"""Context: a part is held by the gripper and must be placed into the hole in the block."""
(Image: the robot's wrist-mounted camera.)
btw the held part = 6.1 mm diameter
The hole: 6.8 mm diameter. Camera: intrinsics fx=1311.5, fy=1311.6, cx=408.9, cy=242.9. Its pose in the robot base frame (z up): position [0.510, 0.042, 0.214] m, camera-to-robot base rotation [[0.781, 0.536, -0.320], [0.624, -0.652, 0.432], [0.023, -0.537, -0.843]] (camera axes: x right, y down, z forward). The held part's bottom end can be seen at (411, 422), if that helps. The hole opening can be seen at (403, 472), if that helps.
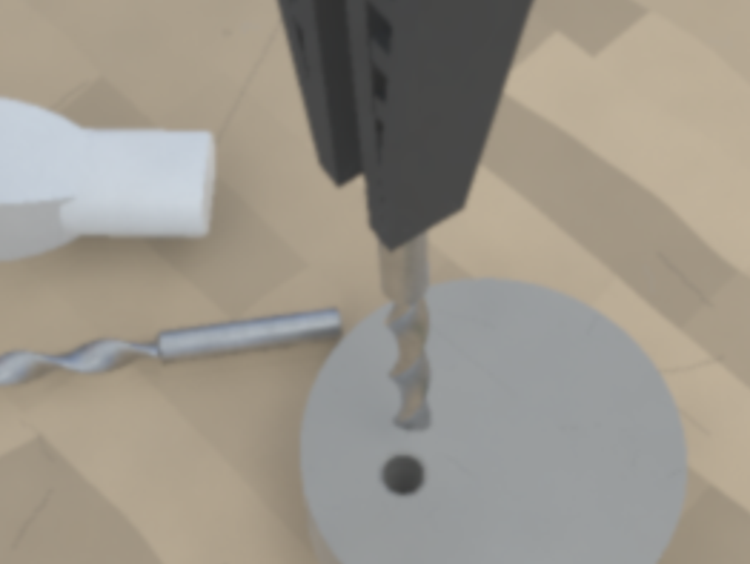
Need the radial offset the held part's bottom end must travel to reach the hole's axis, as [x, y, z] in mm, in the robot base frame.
[1.8, -4.0, 0.0]
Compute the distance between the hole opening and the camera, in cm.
20.9 cm
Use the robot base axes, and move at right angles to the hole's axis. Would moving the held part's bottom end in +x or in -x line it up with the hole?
+x
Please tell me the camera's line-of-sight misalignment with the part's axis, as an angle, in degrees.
25°
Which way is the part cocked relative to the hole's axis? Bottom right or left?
Right
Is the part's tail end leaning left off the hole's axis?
Yes
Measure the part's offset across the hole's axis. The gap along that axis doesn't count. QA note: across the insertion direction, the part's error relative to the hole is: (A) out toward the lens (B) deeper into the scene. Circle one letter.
B
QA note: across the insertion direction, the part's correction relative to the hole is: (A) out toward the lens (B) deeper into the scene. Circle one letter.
A
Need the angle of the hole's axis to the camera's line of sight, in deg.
23°
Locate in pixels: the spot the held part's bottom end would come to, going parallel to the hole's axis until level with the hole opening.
(410, 448)
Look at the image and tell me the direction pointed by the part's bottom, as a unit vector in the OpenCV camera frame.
[0.02, 0.54, 0.84]
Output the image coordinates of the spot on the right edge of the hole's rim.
(424, 474)
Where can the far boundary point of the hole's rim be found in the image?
(404, 453)
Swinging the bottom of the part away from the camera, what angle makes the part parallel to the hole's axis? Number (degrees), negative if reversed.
0
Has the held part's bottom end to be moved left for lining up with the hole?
Yes
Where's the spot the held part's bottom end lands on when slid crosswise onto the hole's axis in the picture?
(404, 448)
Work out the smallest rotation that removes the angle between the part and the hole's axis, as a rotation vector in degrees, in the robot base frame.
[-1, 2, 0]
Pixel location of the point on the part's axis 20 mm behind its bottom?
(408, 361)
